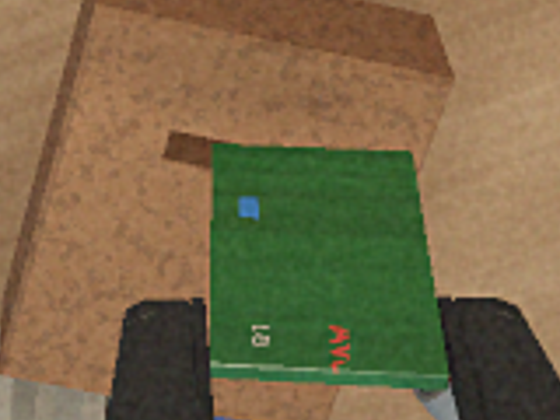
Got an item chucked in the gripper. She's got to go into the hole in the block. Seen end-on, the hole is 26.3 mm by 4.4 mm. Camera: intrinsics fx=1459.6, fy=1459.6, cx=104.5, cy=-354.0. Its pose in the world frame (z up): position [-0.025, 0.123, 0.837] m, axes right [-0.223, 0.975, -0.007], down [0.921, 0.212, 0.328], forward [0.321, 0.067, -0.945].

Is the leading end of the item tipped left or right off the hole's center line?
right
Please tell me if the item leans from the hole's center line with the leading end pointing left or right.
right
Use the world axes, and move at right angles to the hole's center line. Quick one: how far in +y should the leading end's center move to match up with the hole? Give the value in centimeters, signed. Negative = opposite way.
-0.31
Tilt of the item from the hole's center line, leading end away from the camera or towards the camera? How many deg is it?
towards, 3 deg
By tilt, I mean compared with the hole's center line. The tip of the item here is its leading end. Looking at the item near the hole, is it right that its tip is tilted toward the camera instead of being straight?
Yes
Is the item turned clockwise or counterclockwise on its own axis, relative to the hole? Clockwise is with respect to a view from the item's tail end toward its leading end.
counterclockwise
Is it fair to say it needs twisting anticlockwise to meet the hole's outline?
No
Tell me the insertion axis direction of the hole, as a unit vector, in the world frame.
[0.00, 0.00, -1.00]
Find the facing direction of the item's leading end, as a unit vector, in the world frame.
[-0.08, 0.05, -1.00]
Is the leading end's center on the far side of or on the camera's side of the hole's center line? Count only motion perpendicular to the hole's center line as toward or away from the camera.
camera's side
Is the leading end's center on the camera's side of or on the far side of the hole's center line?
camera's side
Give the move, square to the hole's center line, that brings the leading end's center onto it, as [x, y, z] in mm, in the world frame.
[6.9, -3.1, 0.0]
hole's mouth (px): (267, 166)
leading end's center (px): (311, 152)
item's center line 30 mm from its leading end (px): (326, 361)
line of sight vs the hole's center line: 39 deg
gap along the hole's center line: 0.50 cm
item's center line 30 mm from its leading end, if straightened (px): (348, 346)
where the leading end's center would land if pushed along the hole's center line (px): (306, 126)
